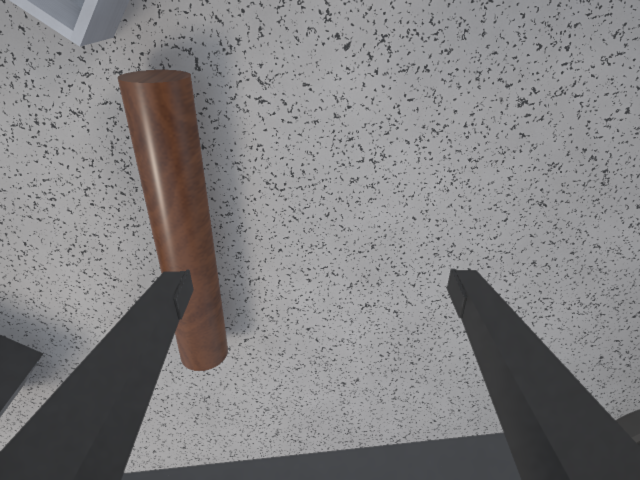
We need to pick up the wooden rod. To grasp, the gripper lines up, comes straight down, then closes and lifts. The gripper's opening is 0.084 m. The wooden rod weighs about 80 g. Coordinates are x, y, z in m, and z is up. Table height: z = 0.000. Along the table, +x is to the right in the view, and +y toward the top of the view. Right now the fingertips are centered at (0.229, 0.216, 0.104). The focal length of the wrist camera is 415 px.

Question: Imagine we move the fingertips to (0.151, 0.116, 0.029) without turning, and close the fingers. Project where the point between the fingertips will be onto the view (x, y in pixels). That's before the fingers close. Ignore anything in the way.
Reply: (192, 337)

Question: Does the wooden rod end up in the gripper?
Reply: No.

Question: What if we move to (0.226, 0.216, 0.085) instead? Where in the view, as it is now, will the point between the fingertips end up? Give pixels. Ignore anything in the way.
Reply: (313, 248)

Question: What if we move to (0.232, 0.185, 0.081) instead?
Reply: (327, 306)
